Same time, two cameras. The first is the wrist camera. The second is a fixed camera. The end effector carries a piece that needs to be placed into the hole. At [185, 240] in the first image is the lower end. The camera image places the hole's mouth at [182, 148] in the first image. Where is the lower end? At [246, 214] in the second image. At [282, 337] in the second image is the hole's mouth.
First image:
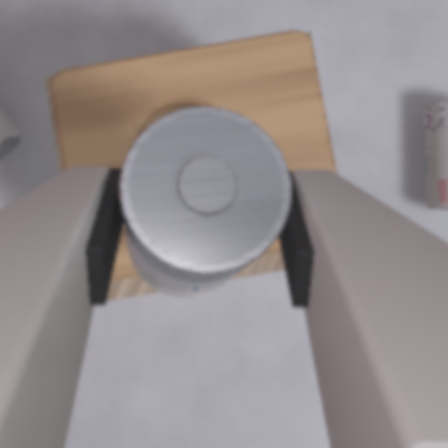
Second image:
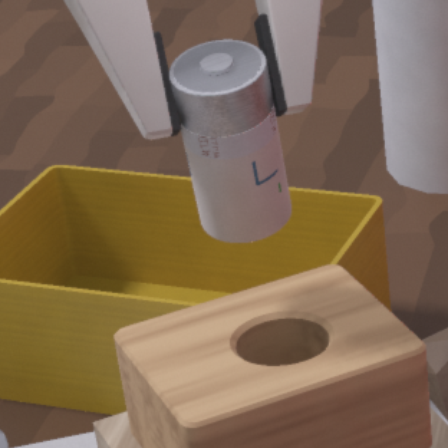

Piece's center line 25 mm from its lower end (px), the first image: [193, 218]
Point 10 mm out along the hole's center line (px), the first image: [181, 143]
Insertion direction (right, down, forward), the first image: [0.00, 0.07, 1.00]
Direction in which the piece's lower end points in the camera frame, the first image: [-0.09, 0.24, 0.97]
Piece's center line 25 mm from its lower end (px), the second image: [232, 143]
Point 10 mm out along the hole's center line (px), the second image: [278, 307]
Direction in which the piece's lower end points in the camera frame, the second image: [0.09, 0.71, 0.69]
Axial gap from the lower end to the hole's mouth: 0.028 m
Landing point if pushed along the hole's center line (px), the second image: [257, 298]
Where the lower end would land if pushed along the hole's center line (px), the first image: [187, 238]
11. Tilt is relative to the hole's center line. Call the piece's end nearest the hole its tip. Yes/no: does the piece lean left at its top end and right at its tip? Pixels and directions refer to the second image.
yes
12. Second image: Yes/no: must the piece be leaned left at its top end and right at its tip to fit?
no
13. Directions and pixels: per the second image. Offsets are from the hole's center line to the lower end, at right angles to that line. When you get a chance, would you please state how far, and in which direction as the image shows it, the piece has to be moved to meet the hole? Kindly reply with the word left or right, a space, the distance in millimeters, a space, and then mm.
right 6 mm
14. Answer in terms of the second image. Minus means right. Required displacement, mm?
-6 mm
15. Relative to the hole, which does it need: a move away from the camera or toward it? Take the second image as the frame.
toward
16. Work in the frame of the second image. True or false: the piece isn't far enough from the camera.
False
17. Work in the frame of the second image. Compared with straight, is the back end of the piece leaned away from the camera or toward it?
Toward the camera
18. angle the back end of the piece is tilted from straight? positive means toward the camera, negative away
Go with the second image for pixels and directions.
+11°
